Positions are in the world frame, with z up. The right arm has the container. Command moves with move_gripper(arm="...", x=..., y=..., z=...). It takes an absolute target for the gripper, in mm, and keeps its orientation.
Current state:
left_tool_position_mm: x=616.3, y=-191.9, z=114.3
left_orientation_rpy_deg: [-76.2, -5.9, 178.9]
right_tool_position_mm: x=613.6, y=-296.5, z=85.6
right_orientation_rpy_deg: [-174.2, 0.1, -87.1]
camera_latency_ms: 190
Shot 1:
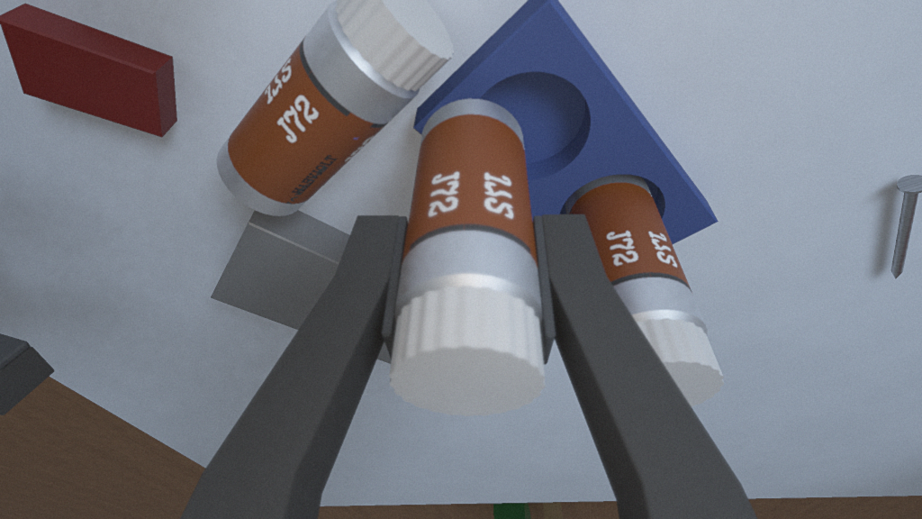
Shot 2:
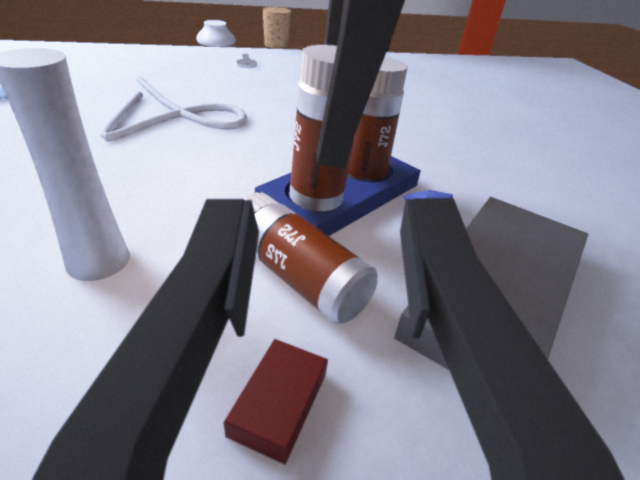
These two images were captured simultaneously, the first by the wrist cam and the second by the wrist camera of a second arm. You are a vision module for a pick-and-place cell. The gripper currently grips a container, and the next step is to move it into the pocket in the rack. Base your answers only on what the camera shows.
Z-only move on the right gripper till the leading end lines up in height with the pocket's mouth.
move_gripper(arm="right", x=613.6, y=-296.5, z=79.3)

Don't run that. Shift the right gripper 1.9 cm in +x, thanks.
move_gripper(arm="right", x=632.6, y=-296.5, z=85.6)

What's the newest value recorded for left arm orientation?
[-76.2, -5.9, 178.9]
